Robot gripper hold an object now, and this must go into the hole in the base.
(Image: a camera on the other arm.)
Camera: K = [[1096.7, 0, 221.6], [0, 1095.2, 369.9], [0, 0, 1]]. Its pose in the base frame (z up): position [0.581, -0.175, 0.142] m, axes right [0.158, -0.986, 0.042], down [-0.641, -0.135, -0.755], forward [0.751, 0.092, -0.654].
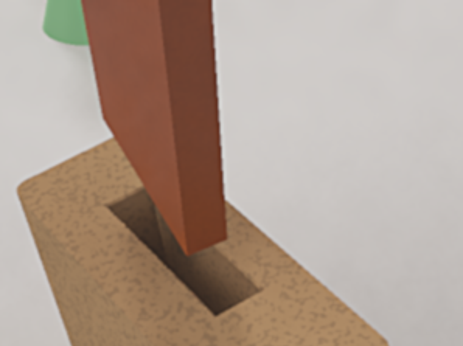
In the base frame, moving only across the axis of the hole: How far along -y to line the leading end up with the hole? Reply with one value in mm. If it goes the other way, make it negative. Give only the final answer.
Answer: 1.8

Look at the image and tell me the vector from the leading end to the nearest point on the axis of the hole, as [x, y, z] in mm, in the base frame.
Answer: [-4.4, -1.8, -0.3]

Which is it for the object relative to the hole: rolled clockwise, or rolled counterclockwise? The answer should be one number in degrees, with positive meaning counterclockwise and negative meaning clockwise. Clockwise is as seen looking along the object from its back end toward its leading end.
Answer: -8

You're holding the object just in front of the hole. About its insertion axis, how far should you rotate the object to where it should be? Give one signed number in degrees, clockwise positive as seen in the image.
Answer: -8°

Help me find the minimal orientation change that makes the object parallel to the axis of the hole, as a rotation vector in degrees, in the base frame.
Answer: [-7, 8, -2]

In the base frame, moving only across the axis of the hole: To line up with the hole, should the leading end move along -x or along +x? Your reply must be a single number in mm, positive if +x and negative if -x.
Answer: -4.4

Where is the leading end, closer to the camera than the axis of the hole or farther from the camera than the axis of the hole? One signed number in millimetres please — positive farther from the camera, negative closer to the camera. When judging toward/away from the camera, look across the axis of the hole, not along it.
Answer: 4.7

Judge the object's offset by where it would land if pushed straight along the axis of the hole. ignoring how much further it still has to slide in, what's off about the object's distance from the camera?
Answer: it's too far

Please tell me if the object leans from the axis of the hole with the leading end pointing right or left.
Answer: Left

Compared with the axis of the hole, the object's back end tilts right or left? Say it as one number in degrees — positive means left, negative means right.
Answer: -4

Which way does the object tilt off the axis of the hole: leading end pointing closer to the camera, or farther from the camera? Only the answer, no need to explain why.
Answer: Farther

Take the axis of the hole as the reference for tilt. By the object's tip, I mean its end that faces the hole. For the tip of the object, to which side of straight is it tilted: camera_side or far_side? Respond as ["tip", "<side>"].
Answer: ["tip", "far_side"]
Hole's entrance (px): (180, 245)
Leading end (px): (162, 177)
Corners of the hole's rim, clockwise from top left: (106, 205), (148, 184), (261, 289), (215, 315)
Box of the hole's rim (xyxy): [106, 184, 261, 315]
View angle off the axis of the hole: 50 degrees
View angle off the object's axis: 44 degrees
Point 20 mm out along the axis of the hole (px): (154, 132)
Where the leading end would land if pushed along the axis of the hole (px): (173, 225)
